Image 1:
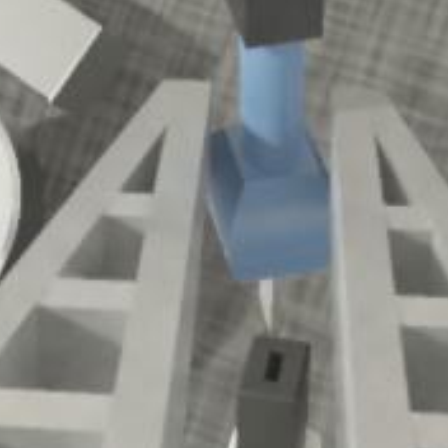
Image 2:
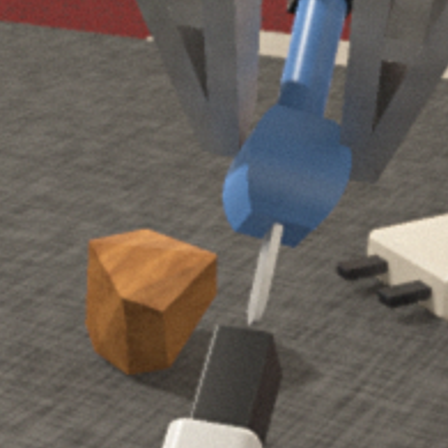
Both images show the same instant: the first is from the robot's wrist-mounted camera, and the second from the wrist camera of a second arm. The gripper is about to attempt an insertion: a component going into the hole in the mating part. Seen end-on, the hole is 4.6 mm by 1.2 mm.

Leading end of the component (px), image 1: [270, 323]
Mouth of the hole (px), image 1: [274, 365]
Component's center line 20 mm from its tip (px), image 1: [271, 168]
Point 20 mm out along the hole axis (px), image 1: [282, 182]
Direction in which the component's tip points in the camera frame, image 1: [0.03, 0.82, 0.57]
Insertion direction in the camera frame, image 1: [-0.01, 0.93, 0.37]
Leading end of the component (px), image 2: [253, 323]
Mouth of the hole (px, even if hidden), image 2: [250, 347]
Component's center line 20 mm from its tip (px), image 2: [292, 146]
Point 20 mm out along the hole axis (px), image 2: [294, 186]
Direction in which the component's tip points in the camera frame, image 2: [-0.23, 0.94, -0.25]
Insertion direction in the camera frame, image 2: [-0.28, 0.85, -0.45]
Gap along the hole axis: 3.6 mm
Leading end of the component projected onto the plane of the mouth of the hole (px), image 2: [244, 353]
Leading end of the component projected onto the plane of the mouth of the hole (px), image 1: [269, 354]
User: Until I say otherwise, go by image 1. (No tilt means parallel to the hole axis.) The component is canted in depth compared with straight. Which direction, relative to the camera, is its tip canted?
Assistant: Away from the camera
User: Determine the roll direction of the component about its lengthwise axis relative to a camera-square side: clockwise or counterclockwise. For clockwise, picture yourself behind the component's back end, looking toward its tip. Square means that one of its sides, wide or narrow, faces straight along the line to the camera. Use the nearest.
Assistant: Counterclockwise
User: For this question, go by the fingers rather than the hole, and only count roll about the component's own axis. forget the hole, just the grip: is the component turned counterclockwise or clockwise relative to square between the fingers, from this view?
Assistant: counterclockwise
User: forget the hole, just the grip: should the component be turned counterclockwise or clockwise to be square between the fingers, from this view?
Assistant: clockwise
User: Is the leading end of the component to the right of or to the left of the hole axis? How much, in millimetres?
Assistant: Left, 0.6 mm
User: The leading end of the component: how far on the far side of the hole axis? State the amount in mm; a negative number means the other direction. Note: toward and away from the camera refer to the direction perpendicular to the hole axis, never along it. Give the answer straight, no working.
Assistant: 1.5
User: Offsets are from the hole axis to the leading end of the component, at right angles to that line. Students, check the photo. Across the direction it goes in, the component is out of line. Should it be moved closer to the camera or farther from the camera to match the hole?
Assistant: Closer
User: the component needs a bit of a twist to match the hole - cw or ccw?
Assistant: cw
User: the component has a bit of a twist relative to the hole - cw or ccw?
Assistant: ccw
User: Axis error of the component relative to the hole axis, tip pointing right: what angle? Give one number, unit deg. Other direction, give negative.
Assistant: 1.3
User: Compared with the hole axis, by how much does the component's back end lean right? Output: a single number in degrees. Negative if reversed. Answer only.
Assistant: -1.3
